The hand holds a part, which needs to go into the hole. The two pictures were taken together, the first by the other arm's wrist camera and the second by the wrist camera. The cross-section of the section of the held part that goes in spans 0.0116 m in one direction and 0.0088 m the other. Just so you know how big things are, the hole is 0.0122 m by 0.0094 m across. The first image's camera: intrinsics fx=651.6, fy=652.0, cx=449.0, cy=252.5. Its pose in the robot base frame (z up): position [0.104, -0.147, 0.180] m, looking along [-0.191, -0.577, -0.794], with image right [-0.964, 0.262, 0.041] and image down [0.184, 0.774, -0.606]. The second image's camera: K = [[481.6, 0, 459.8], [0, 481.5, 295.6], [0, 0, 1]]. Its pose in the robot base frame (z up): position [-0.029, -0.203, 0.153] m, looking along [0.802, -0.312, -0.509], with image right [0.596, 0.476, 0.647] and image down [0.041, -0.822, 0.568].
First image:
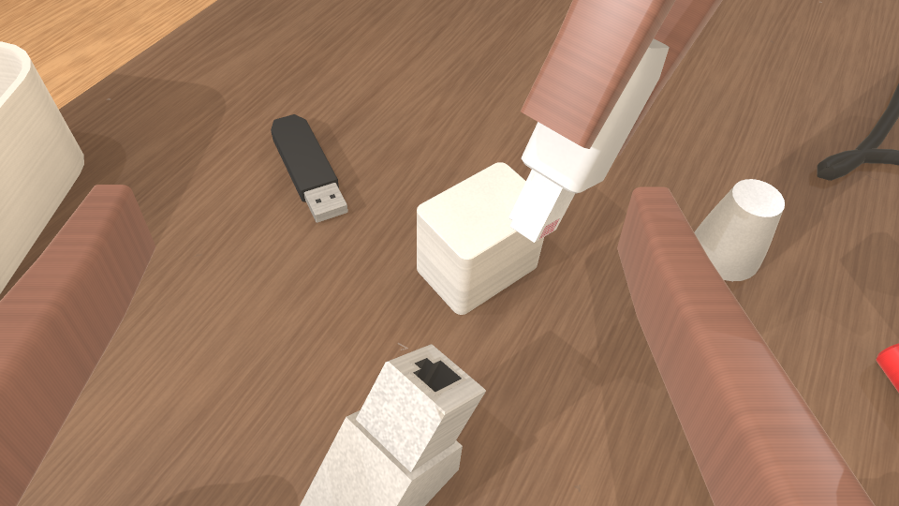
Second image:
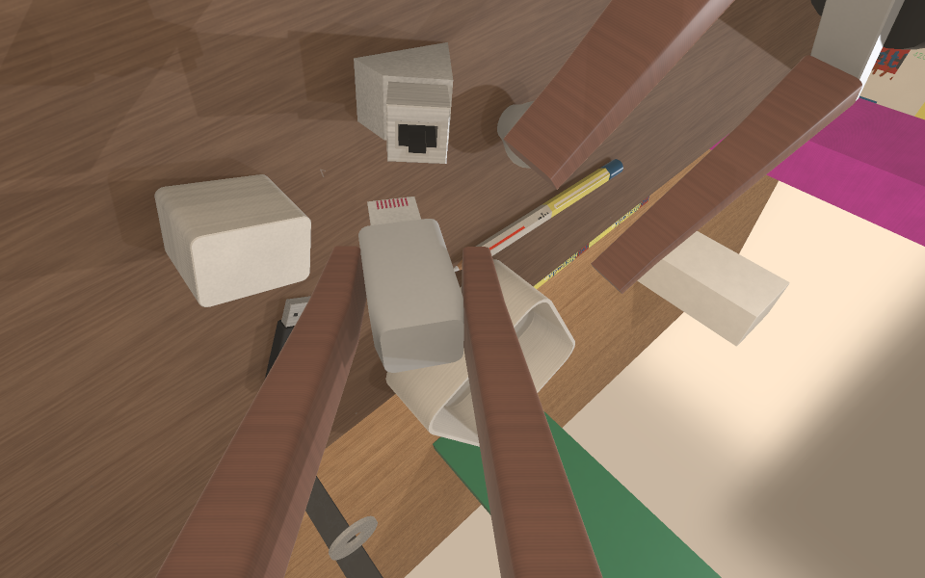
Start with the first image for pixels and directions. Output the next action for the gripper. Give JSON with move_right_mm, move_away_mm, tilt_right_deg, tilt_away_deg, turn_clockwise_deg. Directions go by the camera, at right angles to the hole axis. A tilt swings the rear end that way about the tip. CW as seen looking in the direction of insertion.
{"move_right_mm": -2.2, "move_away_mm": -6.3, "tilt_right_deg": 3, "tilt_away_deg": 9, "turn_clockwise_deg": 4}
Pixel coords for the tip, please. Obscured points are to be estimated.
(533, 228)
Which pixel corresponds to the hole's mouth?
(438, 375)
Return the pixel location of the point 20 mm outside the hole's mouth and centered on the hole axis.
(476, 308)
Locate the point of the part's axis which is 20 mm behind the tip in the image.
(572, 150)
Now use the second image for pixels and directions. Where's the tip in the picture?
(392, 209)
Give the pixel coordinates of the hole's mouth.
(417, 136)
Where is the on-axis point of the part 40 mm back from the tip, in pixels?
(418, 326)
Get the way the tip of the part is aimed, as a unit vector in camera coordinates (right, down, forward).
[-0.23, -0.69, 0.69]
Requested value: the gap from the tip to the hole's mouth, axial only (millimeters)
41.1 mm
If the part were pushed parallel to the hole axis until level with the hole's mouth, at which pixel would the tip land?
(396, 134)
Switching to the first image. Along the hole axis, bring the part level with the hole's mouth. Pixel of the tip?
(452, 368)
